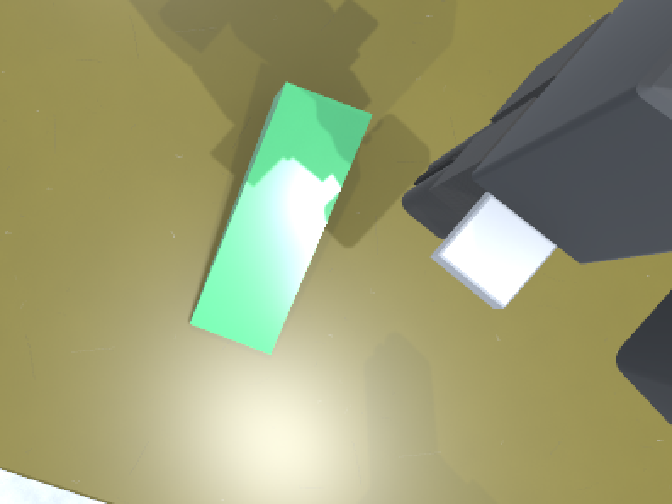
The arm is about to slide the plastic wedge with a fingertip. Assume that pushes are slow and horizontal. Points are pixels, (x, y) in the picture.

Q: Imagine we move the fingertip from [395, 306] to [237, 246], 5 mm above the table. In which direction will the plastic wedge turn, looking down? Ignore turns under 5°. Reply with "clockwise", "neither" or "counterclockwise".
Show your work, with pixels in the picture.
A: In the picture, it goes mostly left.
The center of mass is at [287, 192].
The push's line passes below the center of mass.
Pushing left, below the center of mass, turns it clockwise.
Answer: clockwise
